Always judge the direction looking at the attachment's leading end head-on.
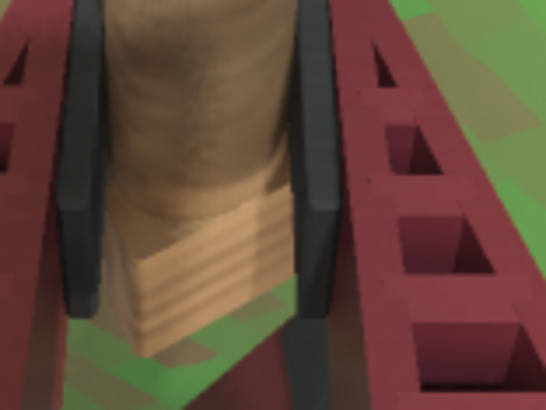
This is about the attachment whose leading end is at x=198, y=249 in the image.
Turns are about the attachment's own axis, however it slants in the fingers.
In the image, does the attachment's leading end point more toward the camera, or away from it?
Away

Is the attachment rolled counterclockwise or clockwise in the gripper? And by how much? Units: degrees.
29° clockwise

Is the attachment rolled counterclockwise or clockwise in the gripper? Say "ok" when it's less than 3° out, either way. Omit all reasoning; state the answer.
Clockwise
